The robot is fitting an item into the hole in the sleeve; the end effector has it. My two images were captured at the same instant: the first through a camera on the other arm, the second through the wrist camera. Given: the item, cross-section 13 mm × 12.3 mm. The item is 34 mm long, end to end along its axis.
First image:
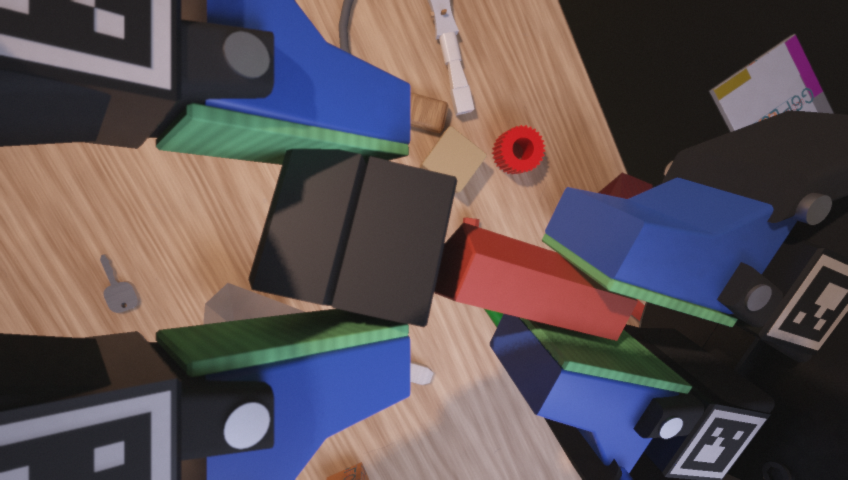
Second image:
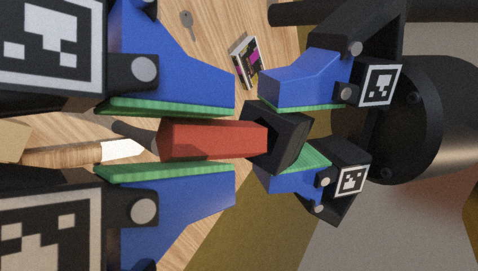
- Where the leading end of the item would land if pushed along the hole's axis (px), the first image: (435, 259)
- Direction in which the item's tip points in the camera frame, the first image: [-0.90, -0.26, -0.36]
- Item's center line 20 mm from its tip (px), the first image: (550, 290)
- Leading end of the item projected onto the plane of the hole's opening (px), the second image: (259, 138)
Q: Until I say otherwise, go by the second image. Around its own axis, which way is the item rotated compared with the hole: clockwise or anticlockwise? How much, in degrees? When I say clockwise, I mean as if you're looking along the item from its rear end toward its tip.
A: Anticlockwise, 25°
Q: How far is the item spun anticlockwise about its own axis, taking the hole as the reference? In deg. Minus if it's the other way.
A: 25
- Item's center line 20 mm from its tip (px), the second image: (208, 139)
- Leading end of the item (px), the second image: (256, 139)
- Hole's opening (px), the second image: (259, 137)
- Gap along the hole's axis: 2.7 mm
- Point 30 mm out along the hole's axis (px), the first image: (614, 300)
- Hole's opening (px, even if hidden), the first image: (434, 260)
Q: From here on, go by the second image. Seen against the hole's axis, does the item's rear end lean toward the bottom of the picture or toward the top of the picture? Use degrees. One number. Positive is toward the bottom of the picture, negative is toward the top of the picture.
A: -12
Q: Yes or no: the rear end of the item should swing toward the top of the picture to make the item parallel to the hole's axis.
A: No
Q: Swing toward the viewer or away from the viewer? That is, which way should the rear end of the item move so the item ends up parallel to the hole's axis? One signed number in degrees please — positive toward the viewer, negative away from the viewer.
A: 14
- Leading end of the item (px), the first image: (451, 263)
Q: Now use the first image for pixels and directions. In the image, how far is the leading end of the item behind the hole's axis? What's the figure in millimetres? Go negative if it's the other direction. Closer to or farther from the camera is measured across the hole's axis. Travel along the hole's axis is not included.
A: -0.2
